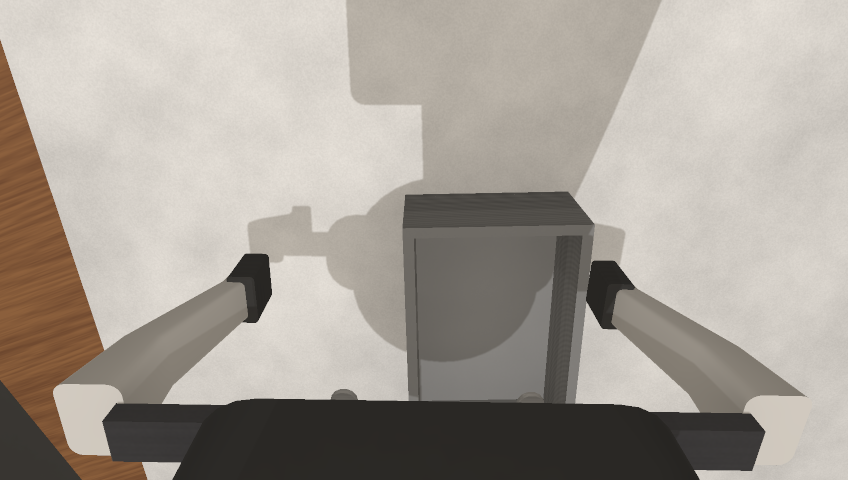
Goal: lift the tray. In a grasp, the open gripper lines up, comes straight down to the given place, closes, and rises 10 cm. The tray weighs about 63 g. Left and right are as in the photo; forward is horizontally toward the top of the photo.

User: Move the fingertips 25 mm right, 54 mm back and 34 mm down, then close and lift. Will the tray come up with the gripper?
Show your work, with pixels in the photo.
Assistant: Open fingertips: (369, 357) and (611, 361)
Their height above the table: 34 mm
Way in: clear.
The fingers overlap it by 5 mm from their tips.
Width at the pads: 68 mm
Once gripped, the pads press on it head-on.
Weight: about 63 g
Center of mass: (487, 323), 6 mm horizontally from the middle of where it's gripped
The pads can hold that.
Answer: Yes

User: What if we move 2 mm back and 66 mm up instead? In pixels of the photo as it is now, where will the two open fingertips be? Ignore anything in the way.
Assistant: (187, 434) and (680, 442)

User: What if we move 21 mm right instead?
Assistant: (338, 276) and (654, 282)
